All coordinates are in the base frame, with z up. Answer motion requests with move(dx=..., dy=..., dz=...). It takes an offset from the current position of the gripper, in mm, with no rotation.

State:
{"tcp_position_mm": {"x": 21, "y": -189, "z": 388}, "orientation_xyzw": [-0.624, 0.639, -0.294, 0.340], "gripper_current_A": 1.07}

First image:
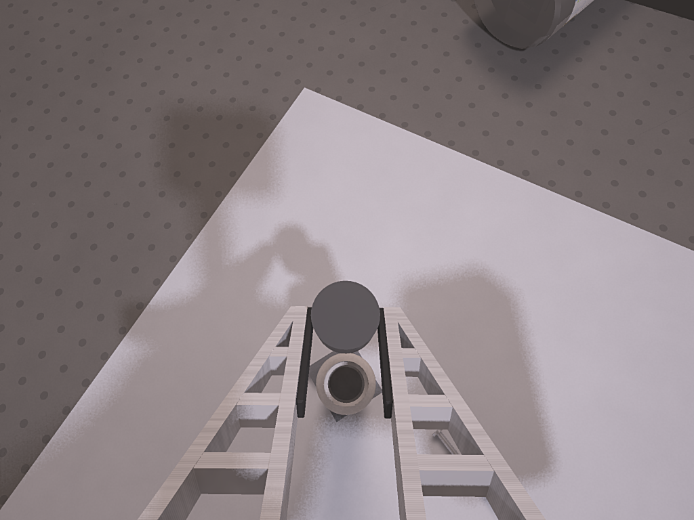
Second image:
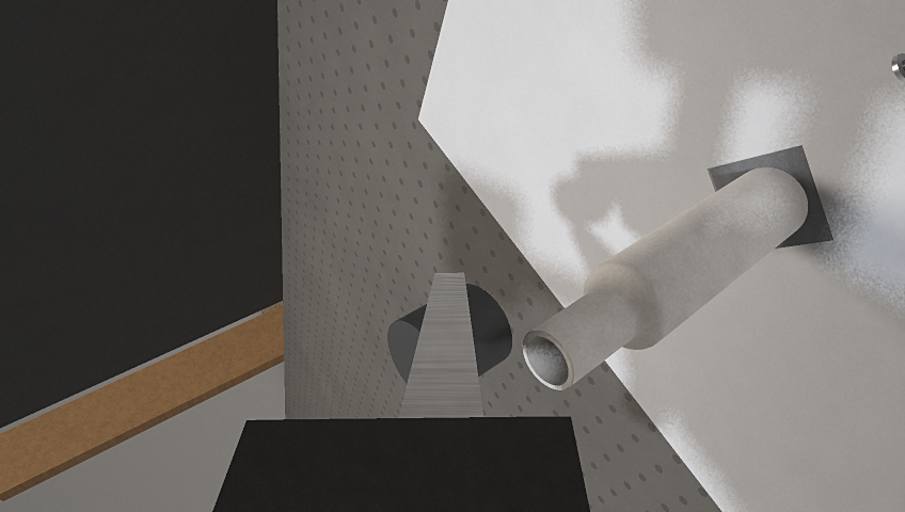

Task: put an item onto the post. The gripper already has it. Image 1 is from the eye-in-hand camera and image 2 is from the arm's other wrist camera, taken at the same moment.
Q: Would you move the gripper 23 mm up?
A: move(dx=0, dy=0, dz=23)
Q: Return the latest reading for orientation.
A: [-0.624, 0.639, -0.294, 0.340]
